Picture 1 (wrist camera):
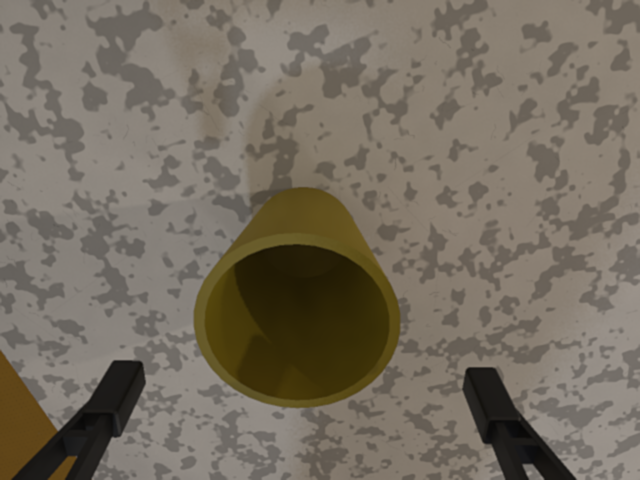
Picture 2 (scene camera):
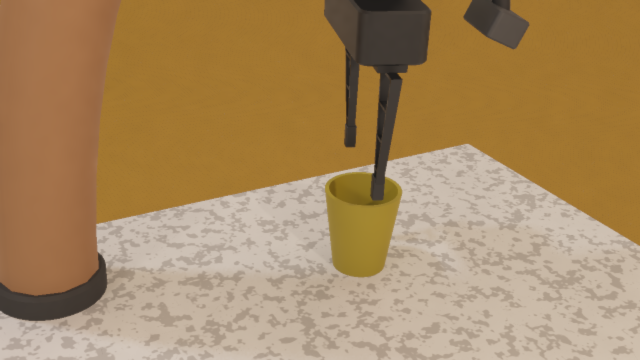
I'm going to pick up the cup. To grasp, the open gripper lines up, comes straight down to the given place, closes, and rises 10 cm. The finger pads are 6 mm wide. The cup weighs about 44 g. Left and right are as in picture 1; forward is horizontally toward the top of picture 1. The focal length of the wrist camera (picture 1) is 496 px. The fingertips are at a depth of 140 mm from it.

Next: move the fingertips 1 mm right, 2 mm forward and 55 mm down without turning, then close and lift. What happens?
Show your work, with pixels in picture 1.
Open fingertips: [193, 273] and [428, 278]
Their height above the table: 37 mm
Way in: clear.
The fingers overlap it by 36 mm from their tips.
Width at the pads: 60 mm
Once gripped, the pads press on it head-on.
Weight: about 44 g
Center of mass: [301, 271], 2 mm horizontally from the middle of where it's gripped
The pads can hold that.
Answer: It's held firmly, and lifts cleanly.
